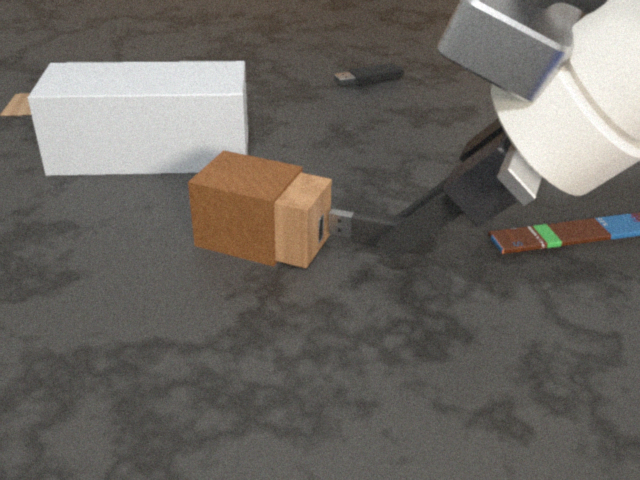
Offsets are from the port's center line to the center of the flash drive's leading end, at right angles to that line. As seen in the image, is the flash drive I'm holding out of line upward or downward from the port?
upward
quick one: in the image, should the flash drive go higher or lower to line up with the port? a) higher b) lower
b
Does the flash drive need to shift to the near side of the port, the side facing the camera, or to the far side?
near
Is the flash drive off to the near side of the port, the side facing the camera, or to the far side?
far
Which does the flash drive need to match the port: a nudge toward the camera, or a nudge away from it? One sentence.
It needs a nudge toward the camera.
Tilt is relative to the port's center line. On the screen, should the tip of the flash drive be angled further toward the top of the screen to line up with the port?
Yes
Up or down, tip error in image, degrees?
Down 3°
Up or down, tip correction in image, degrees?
Up 3°
